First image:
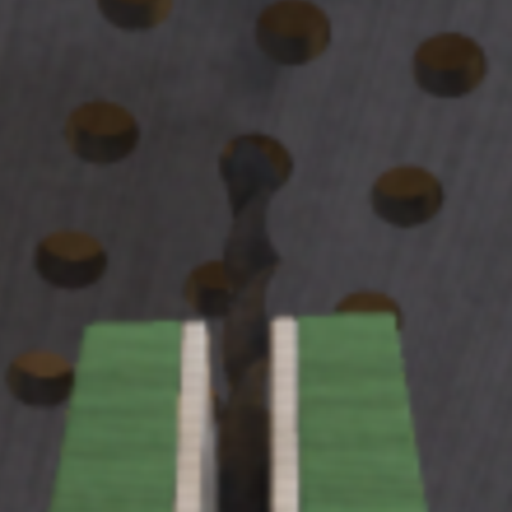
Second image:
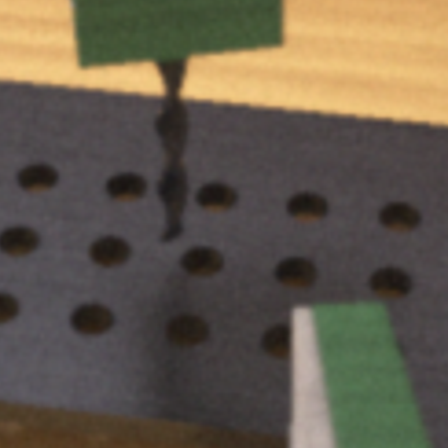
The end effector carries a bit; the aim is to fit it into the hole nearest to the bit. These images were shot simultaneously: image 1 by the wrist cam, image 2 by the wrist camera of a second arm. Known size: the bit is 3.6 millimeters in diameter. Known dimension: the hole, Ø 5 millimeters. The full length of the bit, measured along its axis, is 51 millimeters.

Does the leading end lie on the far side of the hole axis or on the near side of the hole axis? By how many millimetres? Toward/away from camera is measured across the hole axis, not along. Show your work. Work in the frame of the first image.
The first image: leading end at [254, 159], hole at [255, 165]
The second image: leading end at [172, 234], hole at [202, 261]
Let g be the gap along the axis, d the offset away from the first image's camera, and s the offset to the right in the first image
s ≈ 0.0 mm
In the first image it looks -0.3 mm out along the axis: 0.53 g + 0.85 d = -0.3
In the second image it looks 3.0 mm out along the axis: 0.7 g + 0.05 d + 0.71 s = 3.0
Solving: g = 4.5 mm, d = -3.2 mm
Answer: 3.2 mm to the near side
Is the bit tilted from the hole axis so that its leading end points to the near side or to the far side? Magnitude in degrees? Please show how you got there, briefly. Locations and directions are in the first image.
If it were straight, the bit would be seen about 32° from end-on
It's seen about 32° from end-on
Its back end leans 32 - 32 = 0°
Answer: 0°
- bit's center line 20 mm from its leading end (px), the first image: [251, 341]
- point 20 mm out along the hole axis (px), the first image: [252, 341]
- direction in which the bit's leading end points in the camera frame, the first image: [-0.02, -0.58, 0.81]
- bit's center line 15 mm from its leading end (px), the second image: [171, 131]
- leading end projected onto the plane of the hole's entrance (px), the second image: [172, 263]
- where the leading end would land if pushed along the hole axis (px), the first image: [255, 122]
